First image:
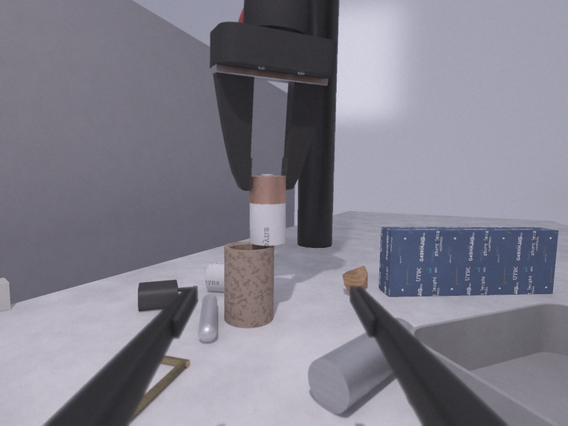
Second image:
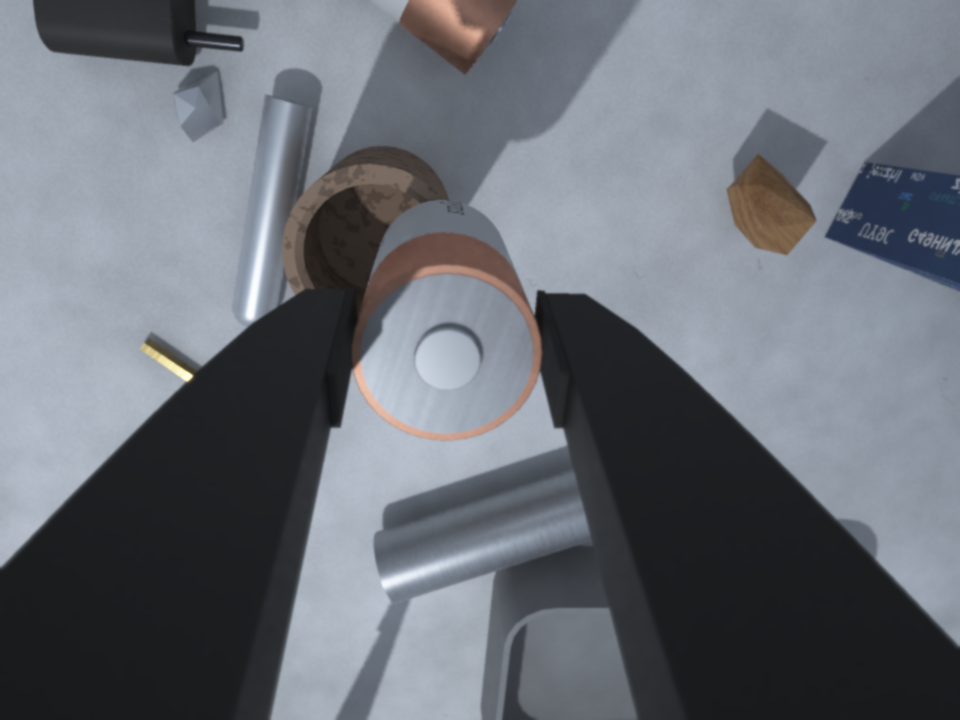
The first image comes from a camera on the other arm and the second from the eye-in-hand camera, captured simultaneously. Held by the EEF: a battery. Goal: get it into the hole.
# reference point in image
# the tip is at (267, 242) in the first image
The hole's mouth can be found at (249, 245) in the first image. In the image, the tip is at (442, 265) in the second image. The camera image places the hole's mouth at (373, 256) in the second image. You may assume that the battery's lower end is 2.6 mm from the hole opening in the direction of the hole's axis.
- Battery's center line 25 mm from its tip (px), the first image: (267, 215)
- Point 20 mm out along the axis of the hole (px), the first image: (249, 224)
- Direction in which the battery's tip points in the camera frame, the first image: [0.00, 0.99, 0.13]
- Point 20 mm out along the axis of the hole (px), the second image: (368, 275)
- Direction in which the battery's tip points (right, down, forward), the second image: [-0.06, -0.39, 0.92]
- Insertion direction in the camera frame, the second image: [-0.09, -0.36, 0.93]
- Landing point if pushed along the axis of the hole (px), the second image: (442, 263)
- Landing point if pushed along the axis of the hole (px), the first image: (267, 244)
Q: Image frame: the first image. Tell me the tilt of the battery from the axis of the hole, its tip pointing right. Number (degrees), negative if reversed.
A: +1
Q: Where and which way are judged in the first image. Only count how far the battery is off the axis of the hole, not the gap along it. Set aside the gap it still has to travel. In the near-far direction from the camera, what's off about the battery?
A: It's too far from the camera.
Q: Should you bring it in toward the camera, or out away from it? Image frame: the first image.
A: In toward the camera
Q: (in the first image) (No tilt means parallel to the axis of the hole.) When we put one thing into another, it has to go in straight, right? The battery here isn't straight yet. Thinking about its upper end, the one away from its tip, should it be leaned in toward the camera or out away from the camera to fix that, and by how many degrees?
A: Out away from the camera, 2 degrees.
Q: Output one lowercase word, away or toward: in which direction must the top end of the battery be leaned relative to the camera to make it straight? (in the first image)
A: away
